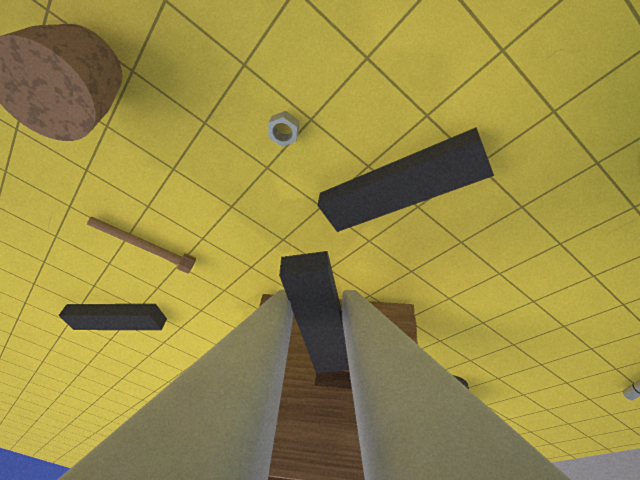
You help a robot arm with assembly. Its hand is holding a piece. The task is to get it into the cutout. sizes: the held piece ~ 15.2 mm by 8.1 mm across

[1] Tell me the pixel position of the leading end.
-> [334, 362]
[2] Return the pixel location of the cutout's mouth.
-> [333, 377]
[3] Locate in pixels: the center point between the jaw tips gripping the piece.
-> [317, 303]
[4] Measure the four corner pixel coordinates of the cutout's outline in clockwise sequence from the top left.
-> [316, 366], [352, 370], [351, 389], [314, 385]
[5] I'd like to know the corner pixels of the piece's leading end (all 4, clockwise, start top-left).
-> [316, 355], [351, 351], [352, 369], [315, 373]
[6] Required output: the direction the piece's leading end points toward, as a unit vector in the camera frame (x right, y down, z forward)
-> [0.18, 0.74, 0.65]
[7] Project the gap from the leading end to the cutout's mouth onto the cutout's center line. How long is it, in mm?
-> 7.2 mm
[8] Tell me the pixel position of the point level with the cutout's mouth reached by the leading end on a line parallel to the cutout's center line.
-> [334, 370]
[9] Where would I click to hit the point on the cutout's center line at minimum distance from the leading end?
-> [333, 369]
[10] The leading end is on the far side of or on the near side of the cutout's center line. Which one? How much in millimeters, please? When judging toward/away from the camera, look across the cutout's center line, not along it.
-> 3.1 mm to the far side
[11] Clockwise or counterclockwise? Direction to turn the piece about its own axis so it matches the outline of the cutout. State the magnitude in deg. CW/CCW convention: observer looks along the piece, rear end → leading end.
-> 7° clockwise
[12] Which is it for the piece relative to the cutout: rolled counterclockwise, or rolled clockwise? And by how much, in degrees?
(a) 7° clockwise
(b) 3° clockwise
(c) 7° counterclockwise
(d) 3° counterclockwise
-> c
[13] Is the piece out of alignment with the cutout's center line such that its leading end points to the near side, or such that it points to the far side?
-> Near side
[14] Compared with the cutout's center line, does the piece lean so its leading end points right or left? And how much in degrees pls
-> 8° right
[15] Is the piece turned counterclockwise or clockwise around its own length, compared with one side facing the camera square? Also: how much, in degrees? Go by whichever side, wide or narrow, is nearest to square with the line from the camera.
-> 14° clockwise
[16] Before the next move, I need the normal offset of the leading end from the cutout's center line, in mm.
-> 3.2
